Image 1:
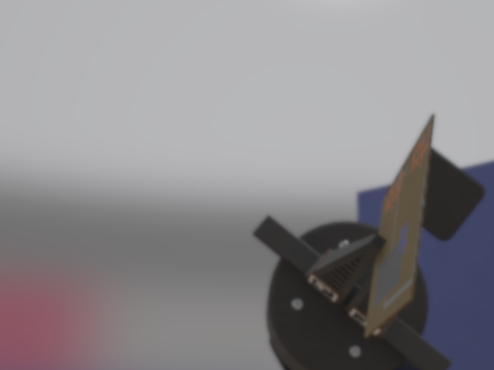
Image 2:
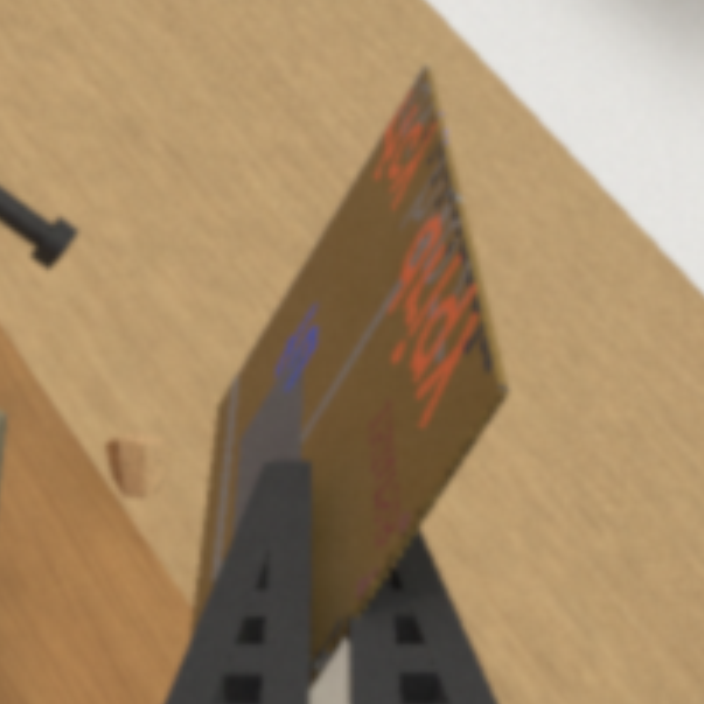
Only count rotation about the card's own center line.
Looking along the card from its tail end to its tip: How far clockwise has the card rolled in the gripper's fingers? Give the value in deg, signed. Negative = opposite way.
29
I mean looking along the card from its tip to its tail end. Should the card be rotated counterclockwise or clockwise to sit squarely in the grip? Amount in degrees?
29° clockwise
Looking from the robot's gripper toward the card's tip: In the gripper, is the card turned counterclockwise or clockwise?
clockwise
